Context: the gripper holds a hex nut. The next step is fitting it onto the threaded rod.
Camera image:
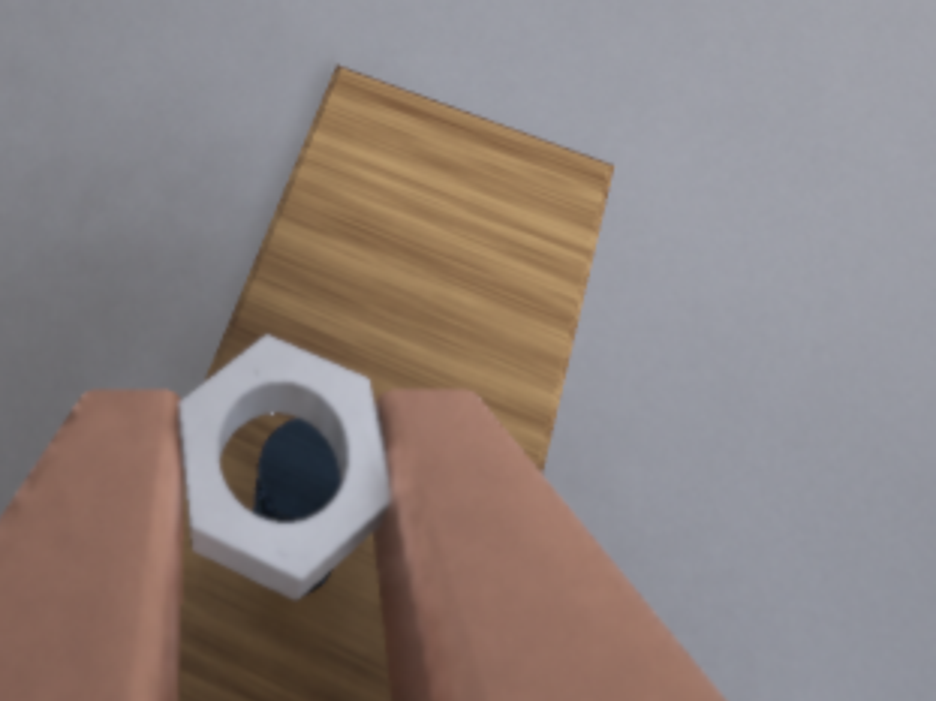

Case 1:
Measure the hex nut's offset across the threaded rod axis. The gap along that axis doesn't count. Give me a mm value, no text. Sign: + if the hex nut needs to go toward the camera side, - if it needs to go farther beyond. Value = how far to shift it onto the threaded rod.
-4

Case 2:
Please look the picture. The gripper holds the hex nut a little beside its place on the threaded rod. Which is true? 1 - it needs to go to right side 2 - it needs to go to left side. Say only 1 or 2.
1

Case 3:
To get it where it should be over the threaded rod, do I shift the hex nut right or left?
right

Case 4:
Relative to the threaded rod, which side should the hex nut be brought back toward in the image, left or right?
Right
